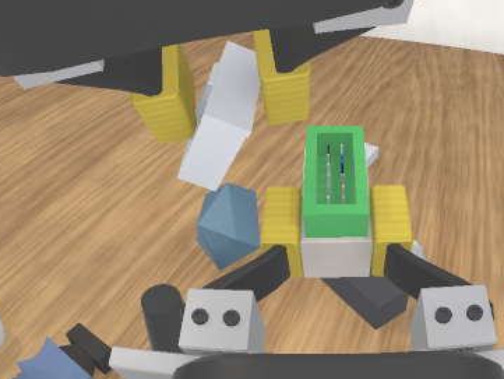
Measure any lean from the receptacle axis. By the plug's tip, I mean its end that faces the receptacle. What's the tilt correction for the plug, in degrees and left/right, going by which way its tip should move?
29.2° right
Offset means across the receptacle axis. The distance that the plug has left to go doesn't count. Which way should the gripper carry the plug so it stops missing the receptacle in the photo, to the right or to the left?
It should carry it to the right.
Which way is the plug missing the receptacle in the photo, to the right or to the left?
It's missing it to the left.
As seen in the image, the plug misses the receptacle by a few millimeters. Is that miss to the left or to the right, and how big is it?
To the left, 36 mm
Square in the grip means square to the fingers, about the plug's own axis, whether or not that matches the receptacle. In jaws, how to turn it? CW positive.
-14.3°
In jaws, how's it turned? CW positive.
+14.3°
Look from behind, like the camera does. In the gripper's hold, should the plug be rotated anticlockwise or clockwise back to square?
It should be rotated anticlockwise by 14.3 degrees.
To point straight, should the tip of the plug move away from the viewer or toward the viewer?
toward
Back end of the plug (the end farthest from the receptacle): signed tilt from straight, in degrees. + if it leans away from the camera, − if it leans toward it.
-7.6°
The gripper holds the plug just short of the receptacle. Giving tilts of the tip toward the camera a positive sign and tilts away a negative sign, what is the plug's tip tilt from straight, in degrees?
-7.6°
